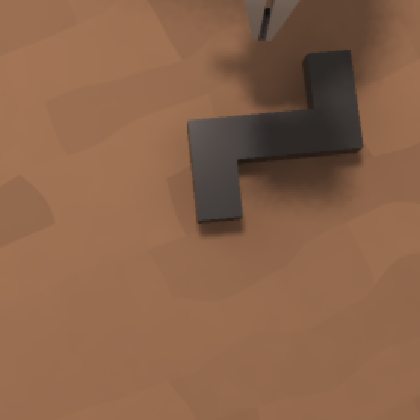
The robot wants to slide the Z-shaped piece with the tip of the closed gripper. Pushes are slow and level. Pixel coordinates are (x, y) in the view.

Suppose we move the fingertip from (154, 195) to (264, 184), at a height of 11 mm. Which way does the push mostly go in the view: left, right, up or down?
right

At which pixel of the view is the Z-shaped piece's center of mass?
(273, 136)

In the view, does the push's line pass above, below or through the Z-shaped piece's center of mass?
Below it

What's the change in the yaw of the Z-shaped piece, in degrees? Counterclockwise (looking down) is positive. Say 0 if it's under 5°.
17
